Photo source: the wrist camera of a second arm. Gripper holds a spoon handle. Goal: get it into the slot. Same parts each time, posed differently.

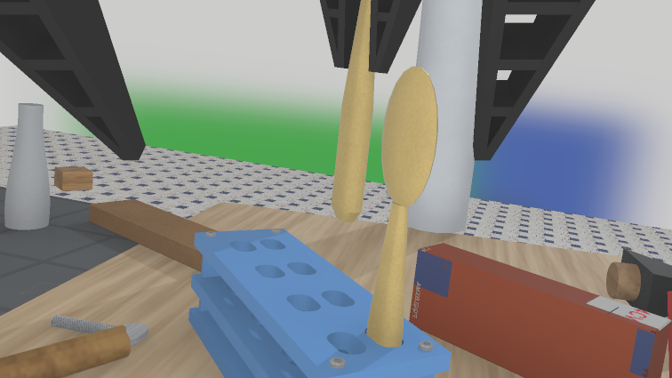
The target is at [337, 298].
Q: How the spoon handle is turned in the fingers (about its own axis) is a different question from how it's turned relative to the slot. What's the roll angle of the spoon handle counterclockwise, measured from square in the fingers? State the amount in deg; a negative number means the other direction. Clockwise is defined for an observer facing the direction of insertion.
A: -26.4
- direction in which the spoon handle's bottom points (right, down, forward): [-0.12, 0.98, 0.14]

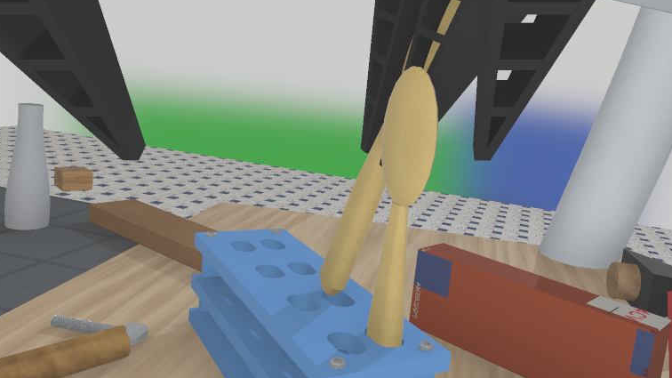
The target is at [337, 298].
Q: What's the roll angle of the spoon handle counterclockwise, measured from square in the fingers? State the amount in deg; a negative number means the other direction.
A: -5.9
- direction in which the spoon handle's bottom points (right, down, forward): [-0.37, 0.91, 0.19]

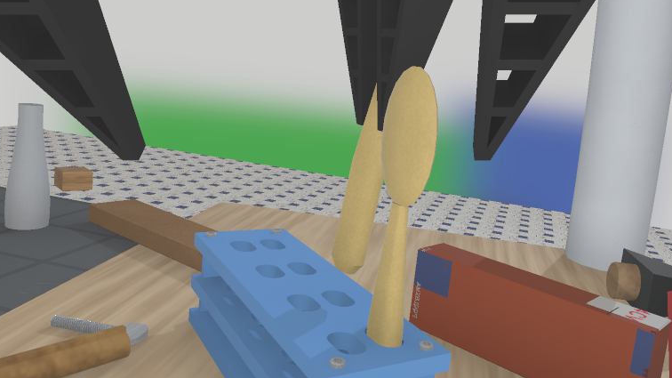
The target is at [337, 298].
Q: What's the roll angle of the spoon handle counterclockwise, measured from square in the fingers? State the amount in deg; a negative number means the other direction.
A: 12.0
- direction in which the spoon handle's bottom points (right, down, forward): [-0.23, 0.97, 0.10]

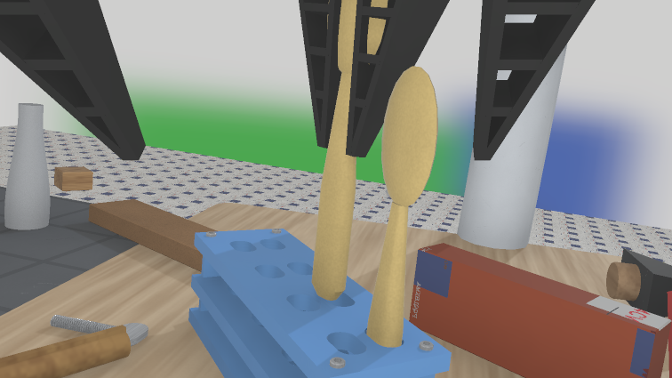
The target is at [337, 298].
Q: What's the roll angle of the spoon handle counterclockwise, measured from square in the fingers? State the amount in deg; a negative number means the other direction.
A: 0.0
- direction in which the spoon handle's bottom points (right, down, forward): [-0.12, 0.98, 0.14]
